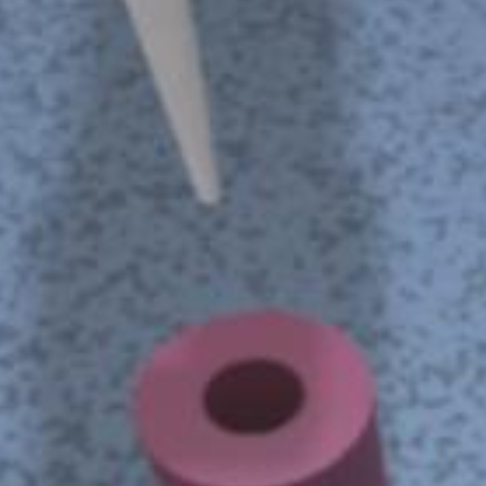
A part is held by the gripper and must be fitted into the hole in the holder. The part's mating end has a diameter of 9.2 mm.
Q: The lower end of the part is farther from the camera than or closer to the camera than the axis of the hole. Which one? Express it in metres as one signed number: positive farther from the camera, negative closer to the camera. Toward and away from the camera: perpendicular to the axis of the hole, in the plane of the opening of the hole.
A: +0.0027
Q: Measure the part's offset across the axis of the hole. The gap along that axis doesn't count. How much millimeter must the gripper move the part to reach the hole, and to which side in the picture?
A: 0.9 mm to the left
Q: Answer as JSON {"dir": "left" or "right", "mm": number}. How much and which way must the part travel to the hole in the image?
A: {"dir": "left", "mm": 0.9}
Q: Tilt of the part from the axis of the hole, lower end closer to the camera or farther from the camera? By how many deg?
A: Closer, 1°
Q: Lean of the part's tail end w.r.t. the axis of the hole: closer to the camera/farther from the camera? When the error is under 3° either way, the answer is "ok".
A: ok
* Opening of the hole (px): (253, 396)
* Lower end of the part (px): (210, 196)
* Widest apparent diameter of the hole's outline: 105 px
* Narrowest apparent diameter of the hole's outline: 77 px
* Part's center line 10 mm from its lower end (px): (181, 88)
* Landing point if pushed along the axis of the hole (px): (257, 375)
